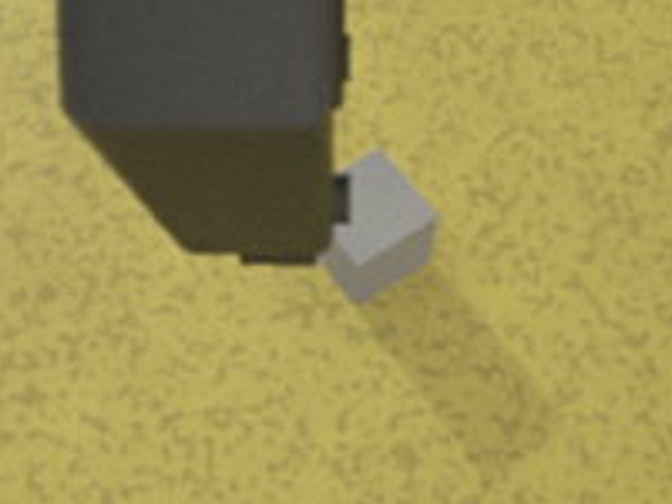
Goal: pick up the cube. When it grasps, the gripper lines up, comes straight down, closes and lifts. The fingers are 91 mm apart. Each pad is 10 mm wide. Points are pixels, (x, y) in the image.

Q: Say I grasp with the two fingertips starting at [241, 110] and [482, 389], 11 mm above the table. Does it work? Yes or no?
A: Yes
